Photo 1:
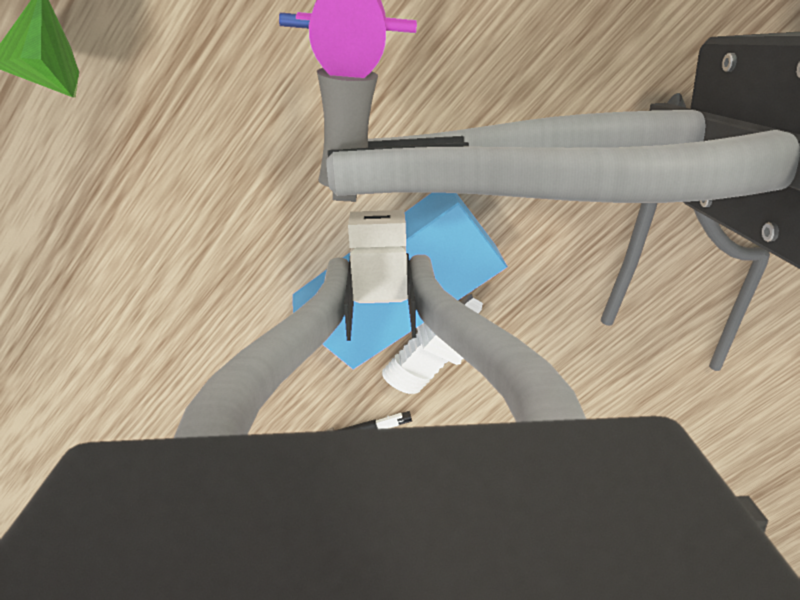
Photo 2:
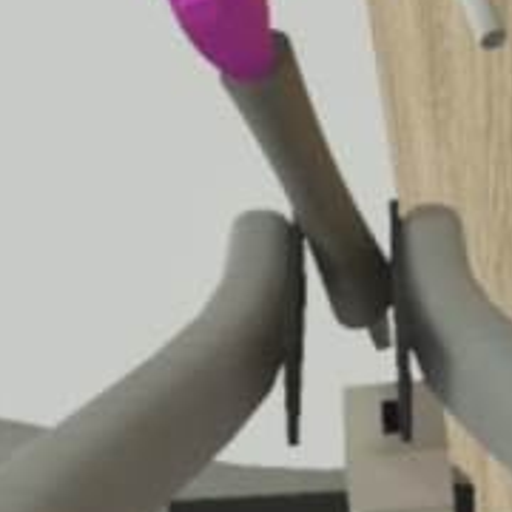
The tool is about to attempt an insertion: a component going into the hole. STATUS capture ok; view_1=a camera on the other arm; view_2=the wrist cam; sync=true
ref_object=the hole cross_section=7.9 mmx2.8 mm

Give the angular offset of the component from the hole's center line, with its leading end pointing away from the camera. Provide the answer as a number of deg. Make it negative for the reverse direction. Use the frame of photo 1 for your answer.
17
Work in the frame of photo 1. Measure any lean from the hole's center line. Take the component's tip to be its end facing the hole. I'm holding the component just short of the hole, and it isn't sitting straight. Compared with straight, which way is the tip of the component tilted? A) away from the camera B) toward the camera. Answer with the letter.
A
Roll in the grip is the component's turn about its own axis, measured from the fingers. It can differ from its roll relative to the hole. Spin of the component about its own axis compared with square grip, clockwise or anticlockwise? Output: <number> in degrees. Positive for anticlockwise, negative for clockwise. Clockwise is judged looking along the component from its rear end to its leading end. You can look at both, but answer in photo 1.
1
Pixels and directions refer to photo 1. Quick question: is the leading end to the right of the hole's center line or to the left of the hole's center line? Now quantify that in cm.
0.92 cm left
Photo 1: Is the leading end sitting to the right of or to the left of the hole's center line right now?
Left
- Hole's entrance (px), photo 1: (377, 217)
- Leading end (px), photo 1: (344, 199)
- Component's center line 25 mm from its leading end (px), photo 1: (346, 119)
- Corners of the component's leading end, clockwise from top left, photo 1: (333, 196), (356, 198), (356, 202), (332, 200)
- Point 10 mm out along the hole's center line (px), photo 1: (375, 184)
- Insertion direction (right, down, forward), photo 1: [0.03, 0.88, 0.47]
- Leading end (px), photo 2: (383, 334)
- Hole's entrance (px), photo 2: (393, 416)
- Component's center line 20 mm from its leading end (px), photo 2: (318, 194)
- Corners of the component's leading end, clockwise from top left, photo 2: (375, 321), (389, 316), (392, 347), (377, 353)
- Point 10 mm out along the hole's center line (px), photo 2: (385, 337)
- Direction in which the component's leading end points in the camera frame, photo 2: [0.36, 0.78, 0.51]
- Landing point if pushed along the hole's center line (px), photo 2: (388, 378)
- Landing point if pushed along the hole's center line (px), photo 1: (346, 218)
